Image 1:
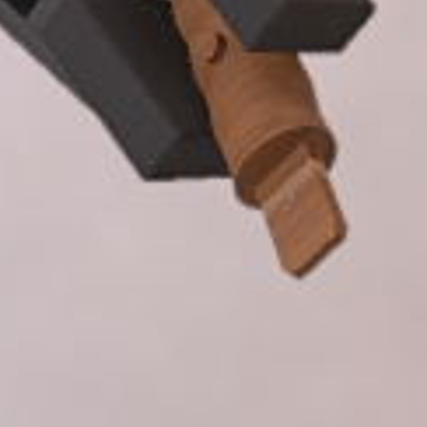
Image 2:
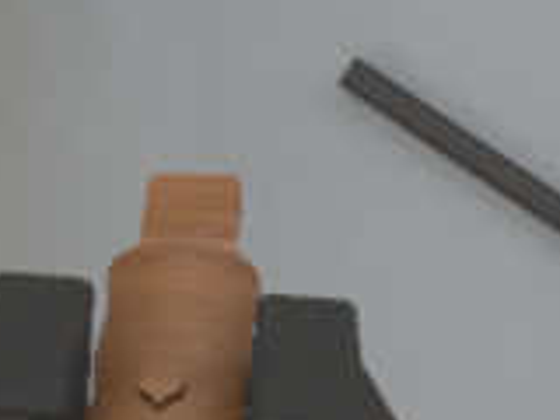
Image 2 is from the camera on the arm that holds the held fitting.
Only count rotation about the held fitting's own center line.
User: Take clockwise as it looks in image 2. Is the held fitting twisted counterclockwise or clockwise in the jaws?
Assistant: counterclockwise
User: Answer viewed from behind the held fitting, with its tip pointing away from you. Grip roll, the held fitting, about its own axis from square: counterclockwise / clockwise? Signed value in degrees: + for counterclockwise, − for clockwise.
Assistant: 5
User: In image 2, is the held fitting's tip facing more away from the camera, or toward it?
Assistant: away
